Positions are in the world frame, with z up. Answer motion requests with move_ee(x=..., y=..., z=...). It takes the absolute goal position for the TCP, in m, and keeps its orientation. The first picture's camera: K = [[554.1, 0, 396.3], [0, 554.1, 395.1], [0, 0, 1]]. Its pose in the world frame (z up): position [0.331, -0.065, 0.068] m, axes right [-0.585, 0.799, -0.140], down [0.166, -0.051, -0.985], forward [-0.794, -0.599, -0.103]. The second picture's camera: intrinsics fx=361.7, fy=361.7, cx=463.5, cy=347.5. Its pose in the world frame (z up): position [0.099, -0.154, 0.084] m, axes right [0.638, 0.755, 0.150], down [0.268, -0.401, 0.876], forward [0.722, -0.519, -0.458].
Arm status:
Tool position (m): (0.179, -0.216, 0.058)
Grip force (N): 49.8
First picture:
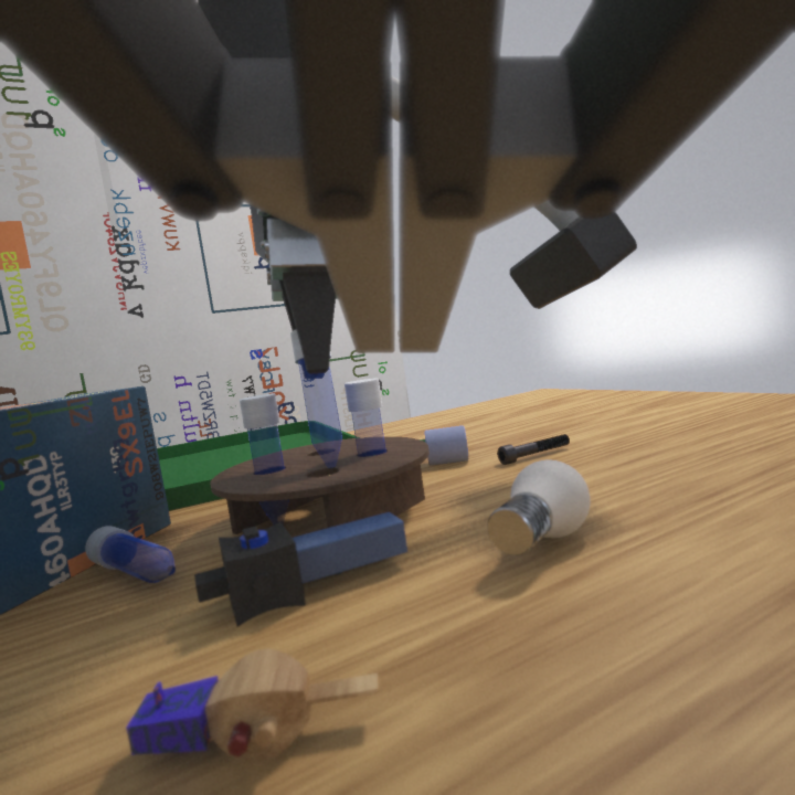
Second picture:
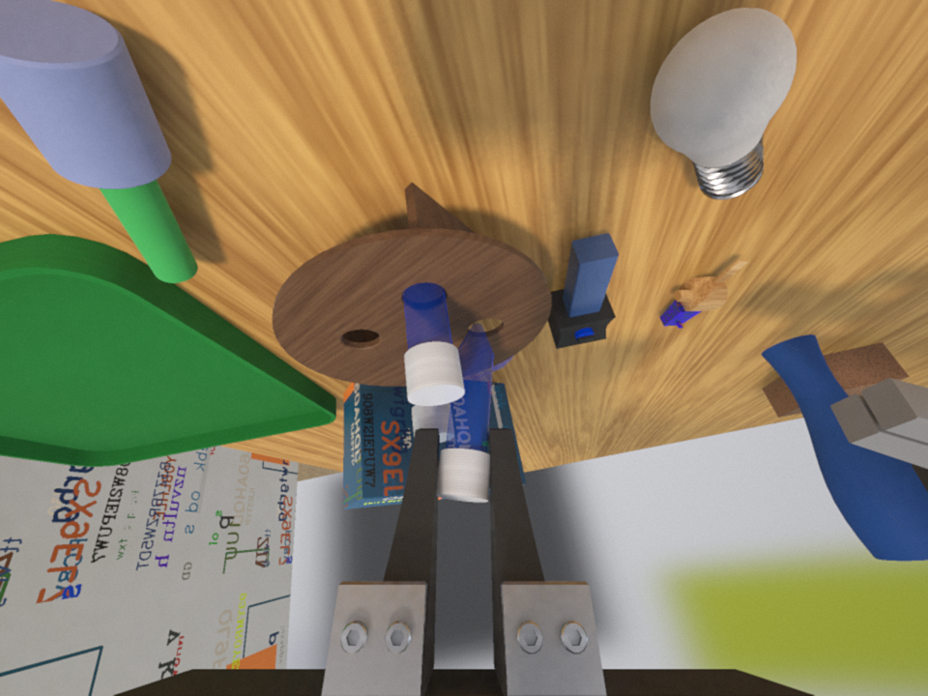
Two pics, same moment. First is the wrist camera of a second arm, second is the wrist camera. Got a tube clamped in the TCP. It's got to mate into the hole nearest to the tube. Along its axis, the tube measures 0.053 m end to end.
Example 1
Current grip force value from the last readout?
49.8 N
